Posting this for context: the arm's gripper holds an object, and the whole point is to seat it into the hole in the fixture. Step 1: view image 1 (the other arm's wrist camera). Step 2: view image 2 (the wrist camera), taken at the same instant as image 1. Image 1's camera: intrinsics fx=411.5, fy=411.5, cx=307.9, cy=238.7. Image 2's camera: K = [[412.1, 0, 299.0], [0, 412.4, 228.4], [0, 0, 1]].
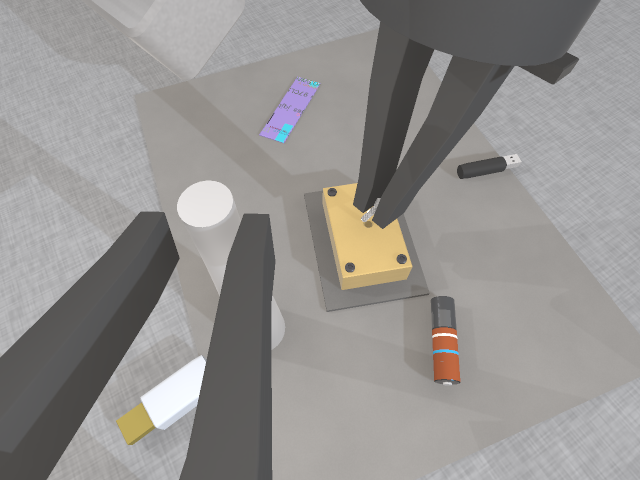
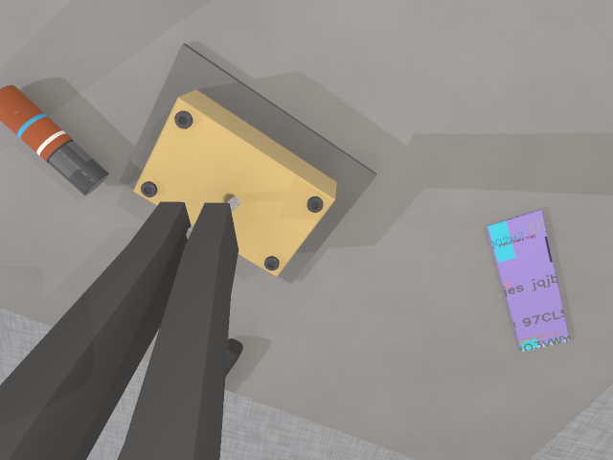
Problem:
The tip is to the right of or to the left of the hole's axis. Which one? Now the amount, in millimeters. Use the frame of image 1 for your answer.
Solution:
3.3 mm left
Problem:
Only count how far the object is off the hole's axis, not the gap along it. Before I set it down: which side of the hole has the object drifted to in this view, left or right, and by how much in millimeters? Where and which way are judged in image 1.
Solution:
Left, 3.3 millimeters
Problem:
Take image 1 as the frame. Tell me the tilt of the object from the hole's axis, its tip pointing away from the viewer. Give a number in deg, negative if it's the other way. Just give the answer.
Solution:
+5.2
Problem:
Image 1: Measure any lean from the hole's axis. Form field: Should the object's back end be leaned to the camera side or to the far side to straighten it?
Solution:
The back end should be leaned 5.2° to the far side.
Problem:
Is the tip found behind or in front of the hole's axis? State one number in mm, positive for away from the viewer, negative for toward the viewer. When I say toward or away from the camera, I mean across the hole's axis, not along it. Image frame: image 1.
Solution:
+0.9
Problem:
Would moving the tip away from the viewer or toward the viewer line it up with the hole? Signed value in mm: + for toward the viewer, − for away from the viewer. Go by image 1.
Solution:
+0.9
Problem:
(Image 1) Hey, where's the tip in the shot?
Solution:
[363, 219]
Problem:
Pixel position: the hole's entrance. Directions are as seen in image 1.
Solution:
[368, 223]
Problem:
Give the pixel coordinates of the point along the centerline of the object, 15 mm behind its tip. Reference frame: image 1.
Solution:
[373, 210]
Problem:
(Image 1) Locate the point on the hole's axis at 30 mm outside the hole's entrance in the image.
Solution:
[373, 197]
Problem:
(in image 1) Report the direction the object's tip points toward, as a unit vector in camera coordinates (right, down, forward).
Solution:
[-0.27, 0.32, 0.91]
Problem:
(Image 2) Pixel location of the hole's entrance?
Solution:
[229, 201]
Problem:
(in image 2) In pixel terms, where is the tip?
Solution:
[236, 201]
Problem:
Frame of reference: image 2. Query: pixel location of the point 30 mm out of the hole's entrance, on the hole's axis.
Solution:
[206, 236]
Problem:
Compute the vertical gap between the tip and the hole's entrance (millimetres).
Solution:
2.5
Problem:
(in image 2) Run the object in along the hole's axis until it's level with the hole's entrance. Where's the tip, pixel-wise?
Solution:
[237, 198]
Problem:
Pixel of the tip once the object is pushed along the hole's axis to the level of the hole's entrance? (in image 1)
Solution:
[363, 221]
